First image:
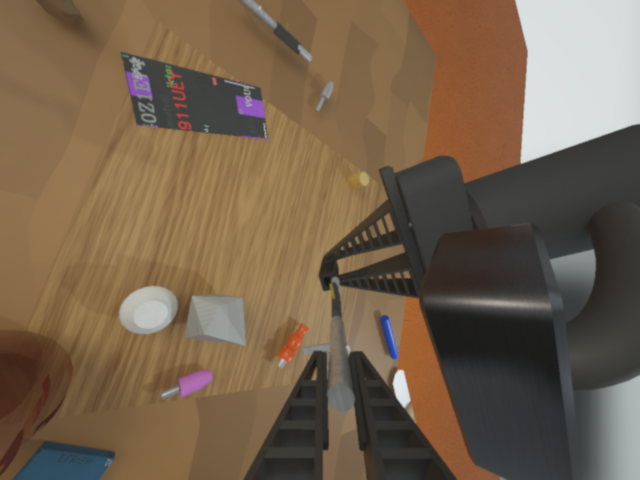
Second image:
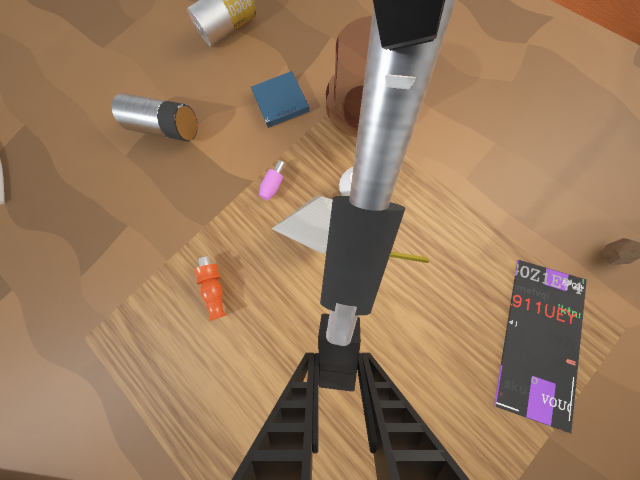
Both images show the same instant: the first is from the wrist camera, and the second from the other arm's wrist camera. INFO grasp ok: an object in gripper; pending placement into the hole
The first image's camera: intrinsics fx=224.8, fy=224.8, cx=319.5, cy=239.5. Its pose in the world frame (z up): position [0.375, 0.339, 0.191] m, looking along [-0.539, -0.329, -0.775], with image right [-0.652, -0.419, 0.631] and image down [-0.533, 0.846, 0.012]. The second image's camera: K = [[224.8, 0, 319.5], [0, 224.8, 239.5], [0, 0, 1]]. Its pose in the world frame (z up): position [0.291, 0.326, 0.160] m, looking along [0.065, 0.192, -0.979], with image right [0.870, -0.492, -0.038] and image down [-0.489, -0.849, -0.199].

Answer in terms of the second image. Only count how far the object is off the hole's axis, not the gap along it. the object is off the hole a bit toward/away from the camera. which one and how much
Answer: toward, 4 mm
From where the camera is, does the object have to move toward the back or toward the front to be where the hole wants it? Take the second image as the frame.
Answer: back
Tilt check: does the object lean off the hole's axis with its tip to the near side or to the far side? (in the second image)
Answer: Far side
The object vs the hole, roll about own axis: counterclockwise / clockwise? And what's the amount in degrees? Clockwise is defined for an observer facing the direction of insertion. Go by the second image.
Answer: Clockwise, 3°
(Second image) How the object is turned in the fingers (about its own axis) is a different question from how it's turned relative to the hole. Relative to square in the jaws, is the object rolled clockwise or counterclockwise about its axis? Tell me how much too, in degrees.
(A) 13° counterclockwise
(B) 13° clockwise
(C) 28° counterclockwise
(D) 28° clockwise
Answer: A
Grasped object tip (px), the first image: (335, 282)
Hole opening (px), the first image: (328, 281)
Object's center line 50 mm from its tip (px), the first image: (338, 341)
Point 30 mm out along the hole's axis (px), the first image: (322, 316)
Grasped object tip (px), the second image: (338, 337)
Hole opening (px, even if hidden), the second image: (339, 327)
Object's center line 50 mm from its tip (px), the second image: (385, 128)
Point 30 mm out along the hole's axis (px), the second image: (344, 233)
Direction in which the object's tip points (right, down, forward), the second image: [-0.08, 0.81, 0.58]
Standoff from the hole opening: 1 mm
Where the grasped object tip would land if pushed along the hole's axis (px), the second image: (338, 341)
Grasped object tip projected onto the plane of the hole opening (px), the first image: (335, 280)
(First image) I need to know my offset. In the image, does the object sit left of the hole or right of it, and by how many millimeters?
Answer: Right of it, 4 mm
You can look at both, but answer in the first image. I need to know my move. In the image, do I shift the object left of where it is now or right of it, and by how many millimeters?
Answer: Left of it, 4 mm
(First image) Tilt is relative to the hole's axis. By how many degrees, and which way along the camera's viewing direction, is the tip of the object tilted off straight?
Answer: 7° away from the camera
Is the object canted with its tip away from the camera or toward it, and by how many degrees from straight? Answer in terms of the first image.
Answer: Tip away from the camera, 7°
